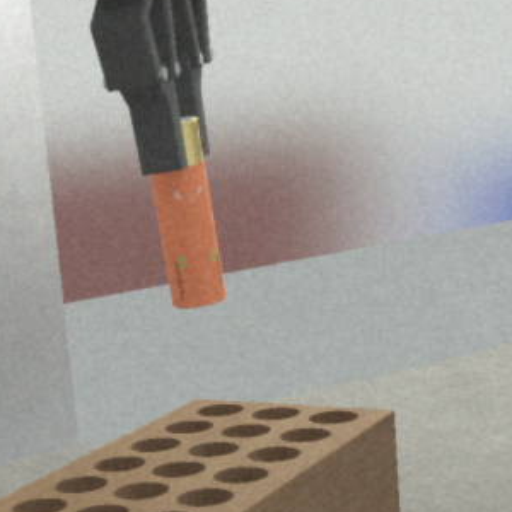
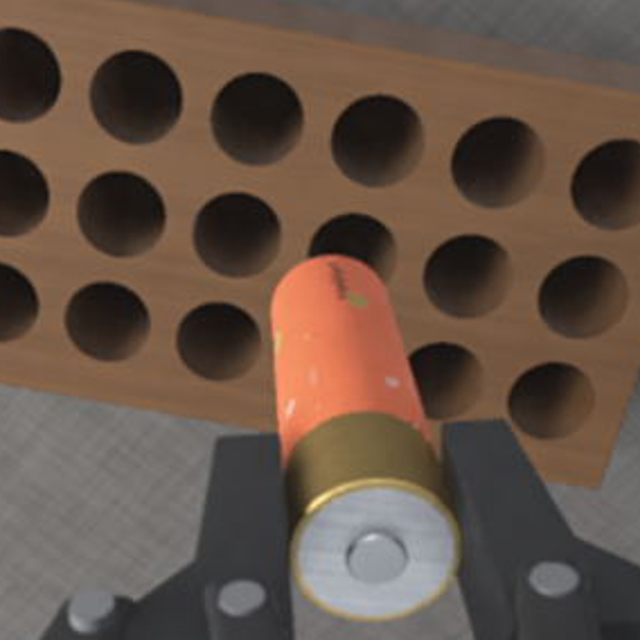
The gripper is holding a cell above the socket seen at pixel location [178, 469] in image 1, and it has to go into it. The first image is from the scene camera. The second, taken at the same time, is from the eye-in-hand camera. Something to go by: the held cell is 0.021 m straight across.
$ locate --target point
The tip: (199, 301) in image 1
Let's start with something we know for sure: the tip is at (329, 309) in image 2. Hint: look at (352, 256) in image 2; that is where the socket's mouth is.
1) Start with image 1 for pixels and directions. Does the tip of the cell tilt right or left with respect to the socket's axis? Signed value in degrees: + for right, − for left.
4
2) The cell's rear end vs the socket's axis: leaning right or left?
Left
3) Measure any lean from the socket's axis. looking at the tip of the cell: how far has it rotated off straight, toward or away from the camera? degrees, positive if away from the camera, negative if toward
+2°
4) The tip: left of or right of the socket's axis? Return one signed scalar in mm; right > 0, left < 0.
14
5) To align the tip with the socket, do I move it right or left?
Left
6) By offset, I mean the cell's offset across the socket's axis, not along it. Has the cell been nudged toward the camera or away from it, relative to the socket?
Away from it
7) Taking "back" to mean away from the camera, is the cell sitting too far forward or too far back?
too far back
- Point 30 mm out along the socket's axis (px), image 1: (171, 396)
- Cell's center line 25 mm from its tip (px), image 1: (189, 239)
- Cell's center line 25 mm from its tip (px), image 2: (342, 375)
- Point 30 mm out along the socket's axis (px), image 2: (357, 301)
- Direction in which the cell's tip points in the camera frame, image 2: [-0.01, -0.43, 0.90]
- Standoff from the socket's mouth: 67 mm
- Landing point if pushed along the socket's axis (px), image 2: (325, 205)
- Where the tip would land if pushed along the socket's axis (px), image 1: (213, 465)
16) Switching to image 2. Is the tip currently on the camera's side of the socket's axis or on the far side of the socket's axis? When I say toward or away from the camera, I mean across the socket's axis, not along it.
Camera's side
